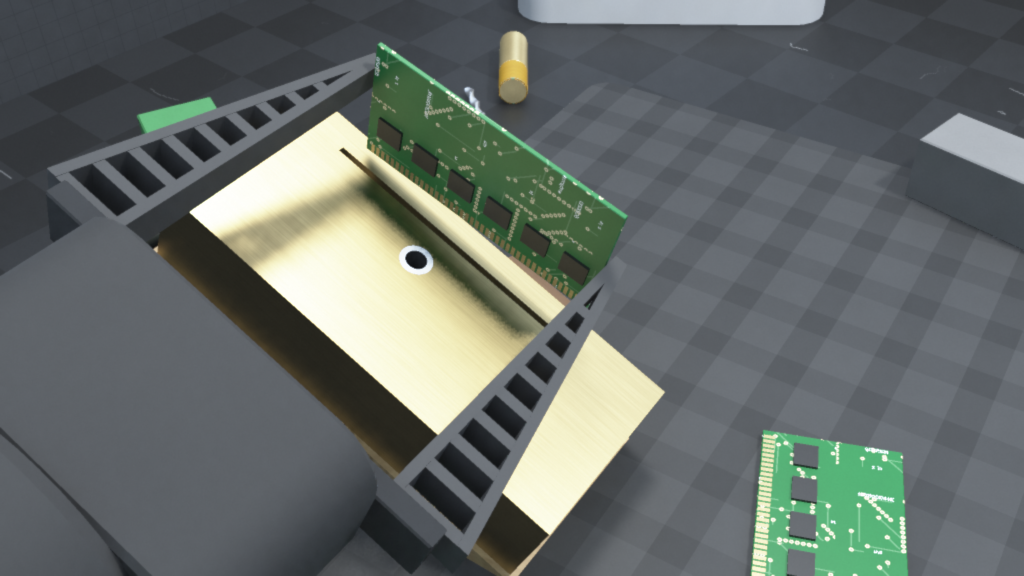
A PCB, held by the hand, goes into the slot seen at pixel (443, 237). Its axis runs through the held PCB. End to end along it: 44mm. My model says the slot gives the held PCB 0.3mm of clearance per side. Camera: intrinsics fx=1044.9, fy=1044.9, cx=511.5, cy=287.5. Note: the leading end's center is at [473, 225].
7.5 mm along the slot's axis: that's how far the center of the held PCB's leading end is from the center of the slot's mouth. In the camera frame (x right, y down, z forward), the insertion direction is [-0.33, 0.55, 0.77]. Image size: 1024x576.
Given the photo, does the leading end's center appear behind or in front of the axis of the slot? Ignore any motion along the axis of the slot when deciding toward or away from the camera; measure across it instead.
behind
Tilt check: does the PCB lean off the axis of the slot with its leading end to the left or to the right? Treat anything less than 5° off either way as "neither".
right
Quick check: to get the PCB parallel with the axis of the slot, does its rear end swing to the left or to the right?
right
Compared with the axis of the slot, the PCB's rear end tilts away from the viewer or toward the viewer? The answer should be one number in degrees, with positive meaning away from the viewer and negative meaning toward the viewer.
-3.0
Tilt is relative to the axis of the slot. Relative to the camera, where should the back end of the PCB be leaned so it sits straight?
Away from the camera
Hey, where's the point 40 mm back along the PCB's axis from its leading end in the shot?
[496, 136]
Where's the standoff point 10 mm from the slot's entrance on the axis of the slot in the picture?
[453, 217]
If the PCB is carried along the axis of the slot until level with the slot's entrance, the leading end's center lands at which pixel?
[466, 239]
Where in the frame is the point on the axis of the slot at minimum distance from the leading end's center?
[450, 222]
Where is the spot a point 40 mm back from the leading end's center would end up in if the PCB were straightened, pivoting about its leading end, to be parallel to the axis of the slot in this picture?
[517, 139]
